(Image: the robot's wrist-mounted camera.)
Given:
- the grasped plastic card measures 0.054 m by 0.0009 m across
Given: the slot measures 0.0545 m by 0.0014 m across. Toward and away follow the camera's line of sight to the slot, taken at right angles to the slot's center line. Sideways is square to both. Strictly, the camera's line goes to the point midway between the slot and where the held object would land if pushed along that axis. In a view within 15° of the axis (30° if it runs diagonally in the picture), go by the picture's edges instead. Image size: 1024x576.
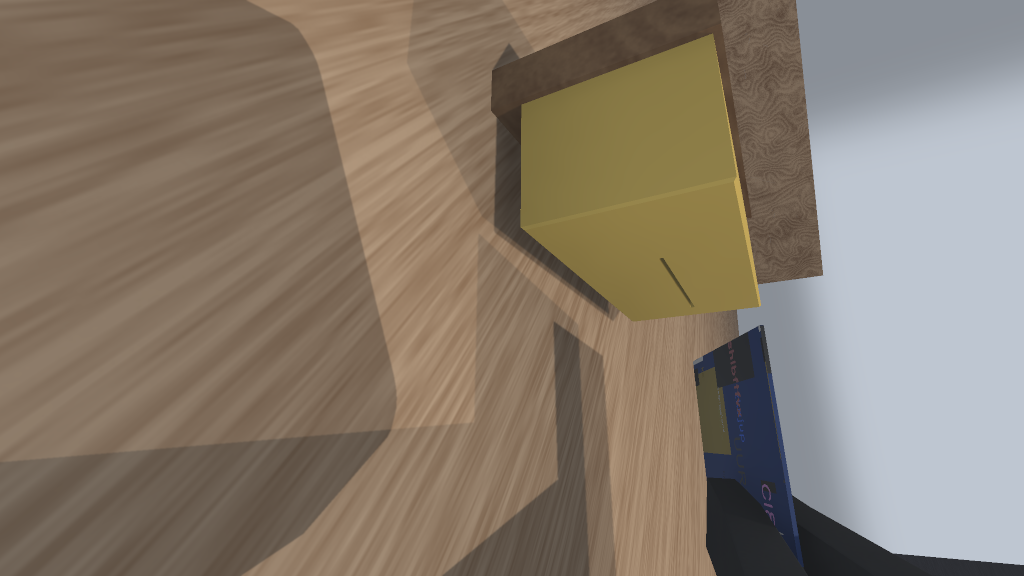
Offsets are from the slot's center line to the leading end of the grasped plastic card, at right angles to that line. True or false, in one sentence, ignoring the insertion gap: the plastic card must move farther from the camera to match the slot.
True, it must move farther from the camera.
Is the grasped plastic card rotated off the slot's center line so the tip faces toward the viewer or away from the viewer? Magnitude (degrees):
1° toward
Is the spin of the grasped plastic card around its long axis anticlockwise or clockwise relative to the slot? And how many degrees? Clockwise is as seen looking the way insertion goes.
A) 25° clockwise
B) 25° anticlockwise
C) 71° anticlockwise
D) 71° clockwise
A
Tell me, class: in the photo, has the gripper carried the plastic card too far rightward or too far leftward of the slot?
It has carried it too far rightward.
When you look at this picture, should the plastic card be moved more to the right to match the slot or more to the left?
left
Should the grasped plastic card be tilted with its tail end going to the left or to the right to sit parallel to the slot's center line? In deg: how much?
0°
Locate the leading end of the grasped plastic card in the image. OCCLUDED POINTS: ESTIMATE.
[721, 346]
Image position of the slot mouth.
[679, 286]
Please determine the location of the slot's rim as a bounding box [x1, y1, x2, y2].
[658, 258, 694, 306]
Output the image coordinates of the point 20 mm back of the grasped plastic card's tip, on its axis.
[731, 418]
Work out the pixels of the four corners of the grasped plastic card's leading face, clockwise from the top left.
[694, 360], [757, 326], [761, 325], [696, 360]
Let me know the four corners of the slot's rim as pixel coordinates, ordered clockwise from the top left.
[658, 259], [663, 258], [694, 306], [690, 306]
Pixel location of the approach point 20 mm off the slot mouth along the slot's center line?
[685, 345]
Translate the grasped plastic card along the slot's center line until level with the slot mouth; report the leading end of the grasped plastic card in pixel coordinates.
[711, 270]
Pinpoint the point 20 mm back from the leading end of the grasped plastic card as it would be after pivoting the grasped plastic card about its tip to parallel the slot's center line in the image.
[731, 418]
